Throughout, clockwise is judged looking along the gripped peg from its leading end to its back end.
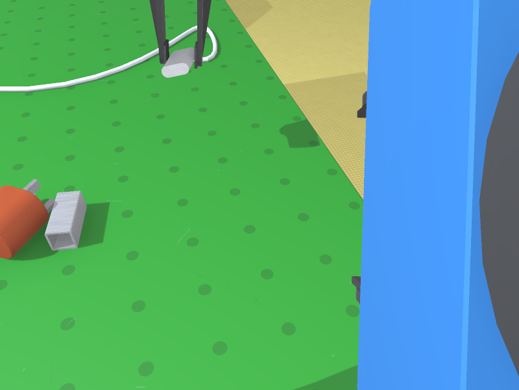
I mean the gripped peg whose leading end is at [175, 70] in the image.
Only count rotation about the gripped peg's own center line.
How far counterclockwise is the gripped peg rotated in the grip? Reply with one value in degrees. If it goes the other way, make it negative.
17

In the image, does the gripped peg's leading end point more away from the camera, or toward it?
Toward
